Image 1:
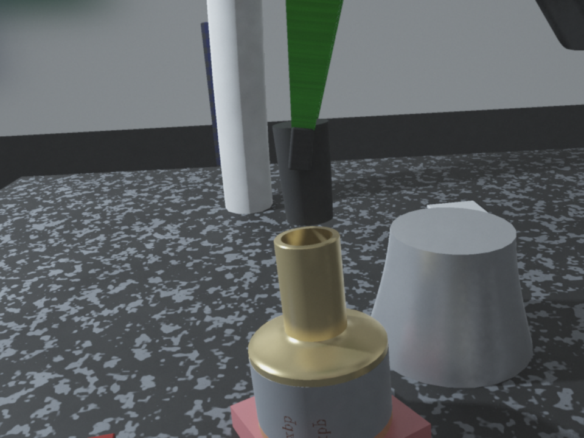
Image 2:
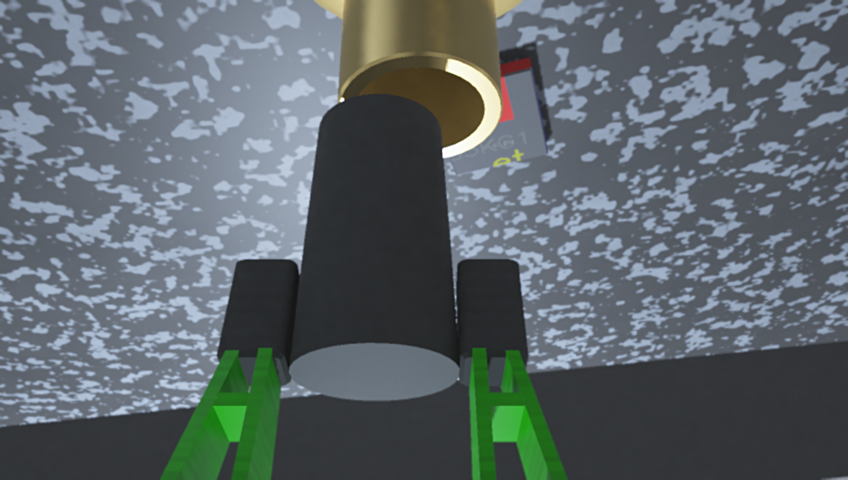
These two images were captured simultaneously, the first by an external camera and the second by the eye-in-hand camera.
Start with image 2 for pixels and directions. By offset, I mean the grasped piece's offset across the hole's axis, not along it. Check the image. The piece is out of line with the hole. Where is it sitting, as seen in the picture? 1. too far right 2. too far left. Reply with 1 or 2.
2
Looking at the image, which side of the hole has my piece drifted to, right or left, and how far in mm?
Left, 5.9 mm
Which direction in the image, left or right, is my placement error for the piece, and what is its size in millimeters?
Left, 5.9 mm
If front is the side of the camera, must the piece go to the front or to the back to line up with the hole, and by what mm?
To the back, 1.3 mm.
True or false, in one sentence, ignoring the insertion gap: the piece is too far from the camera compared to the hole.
False, it is not too far from the camera.
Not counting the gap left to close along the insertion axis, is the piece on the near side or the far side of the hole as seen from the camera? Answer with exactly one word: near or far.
near
